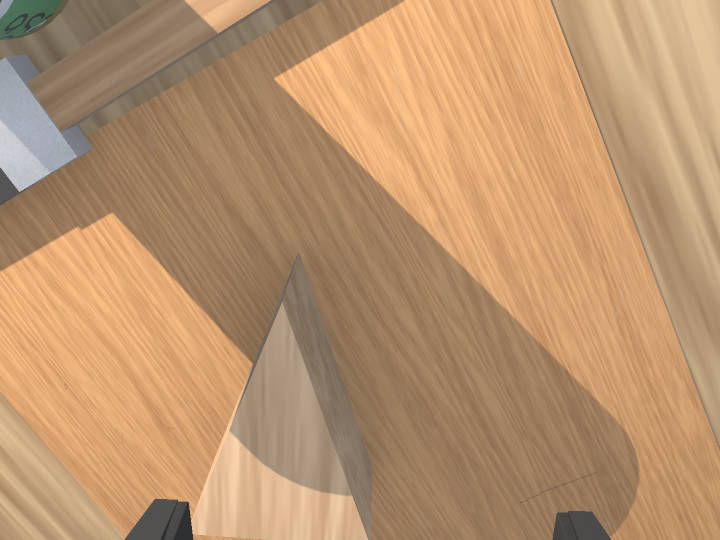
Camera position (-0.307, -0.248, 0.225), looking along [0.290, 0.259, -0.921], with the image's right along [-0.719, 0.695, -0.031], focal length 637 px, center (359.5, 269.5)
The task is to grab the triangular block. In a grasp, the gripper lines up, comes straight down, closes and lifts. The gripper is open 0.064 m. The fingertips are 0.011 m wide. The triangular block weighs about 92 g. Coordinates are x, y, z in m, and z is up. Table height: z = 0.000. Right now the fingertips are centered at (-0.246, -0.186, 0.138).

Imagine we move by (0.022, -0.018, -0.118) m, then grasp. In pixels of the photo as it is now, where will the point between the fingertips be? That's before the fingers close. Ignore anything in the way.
(294, 275)

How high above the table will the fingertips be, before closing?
0.020 m

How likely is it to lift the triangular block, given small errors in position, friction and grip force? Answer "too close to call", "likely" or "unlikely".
likely

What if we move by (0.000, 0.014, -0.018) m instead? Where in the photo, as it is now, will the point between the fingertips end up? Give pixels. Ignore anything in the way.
(419, 504)
